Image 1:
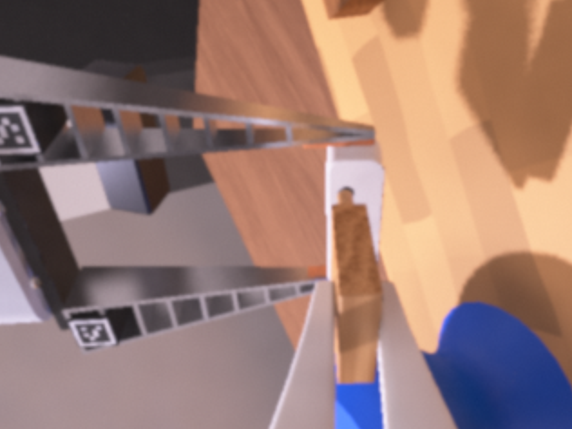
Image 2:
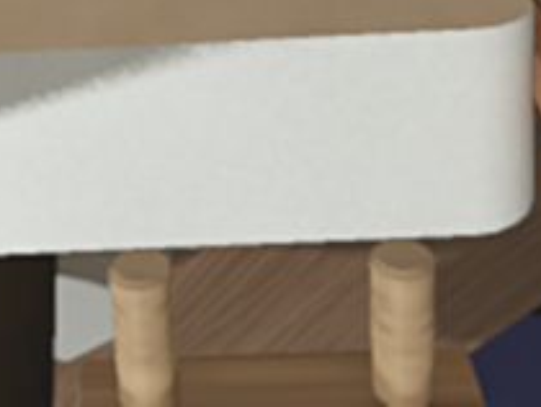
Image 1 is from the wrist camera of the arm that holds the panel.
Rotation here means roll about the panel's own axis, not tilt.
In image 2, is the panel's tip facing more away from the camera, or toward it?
toward
